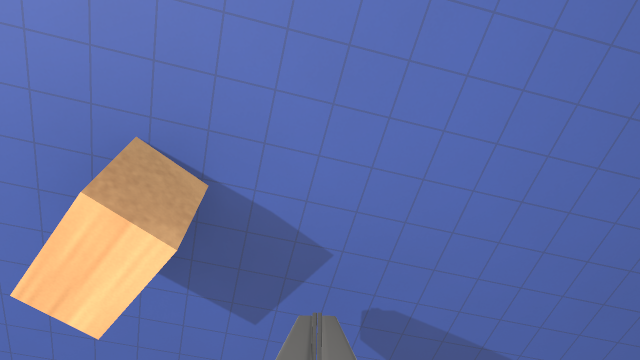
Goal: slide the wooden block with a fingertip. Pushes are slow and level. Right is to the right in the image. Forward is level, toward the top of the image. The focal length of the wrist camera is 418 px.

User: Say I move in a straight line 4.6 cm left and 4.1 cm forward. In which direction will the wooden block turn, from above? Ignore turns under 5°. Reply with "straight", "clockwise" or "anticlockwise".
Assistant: anticlockwise

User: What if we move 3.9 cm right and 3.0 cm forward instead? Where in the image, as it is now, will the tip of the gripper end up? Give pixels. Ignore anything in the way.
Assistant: (455, 255)

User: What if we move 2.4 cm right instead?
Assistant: (392, 329)

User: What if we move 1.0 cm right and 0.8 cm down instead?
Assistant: (348, 309)
